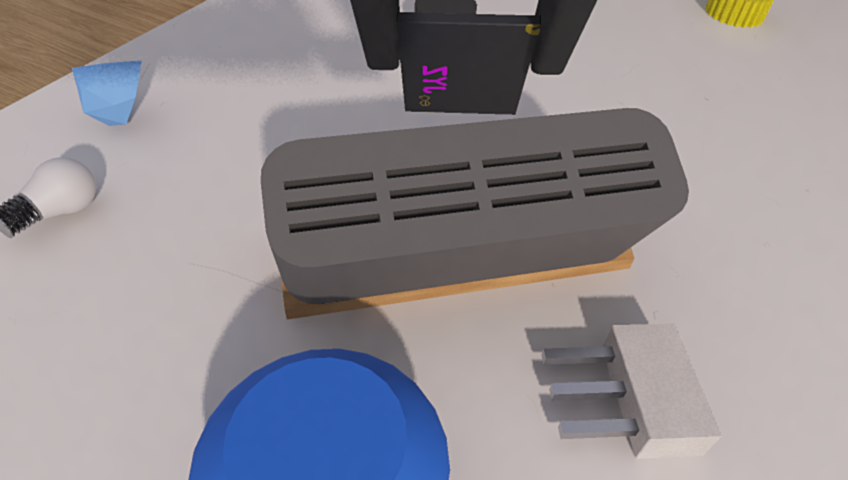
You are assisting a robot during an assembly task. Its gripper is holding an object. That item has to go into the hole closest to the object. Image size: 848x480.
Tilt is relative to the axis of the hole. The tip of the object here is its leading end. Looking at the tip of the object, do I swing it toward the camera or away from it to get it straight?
Toward
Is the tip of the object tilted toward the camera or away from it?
away
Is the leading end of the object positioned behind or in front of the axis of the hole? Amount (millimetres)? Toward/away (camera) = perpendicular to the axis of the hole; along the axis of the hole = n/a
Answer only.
1.1 mm behind
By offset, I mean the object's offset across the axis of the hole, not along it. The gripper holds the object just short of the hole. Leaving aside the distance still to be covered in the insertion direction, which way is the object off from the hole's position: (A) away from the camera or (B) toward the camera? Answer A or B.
A
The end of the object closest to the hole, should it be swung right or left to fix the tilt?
It should be swung left.
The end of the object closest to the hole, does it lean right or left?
It leans right.
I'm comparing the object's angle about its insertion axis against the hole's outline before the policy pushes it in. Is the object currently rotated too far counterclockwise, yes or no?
No.
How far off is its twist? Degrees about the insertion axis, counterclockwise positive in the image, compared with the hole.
-12
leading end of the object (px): [460, 109]
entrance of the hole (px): [432, 190]
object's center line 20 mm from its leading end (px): [464, 58]
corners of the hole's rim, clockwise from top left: [389, 190], [473, 181], [475, 189], [390, 199]
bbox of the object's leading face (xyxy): [405, 103, 515, 115]
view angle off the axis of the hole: 26°
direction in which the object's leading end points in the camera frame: [0.02, 0.26, 0.97]
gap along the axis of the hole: 40.7 mm
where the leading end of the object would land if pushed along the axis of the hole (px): [433, 186]
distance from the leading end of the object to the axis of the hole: 1.1 mm
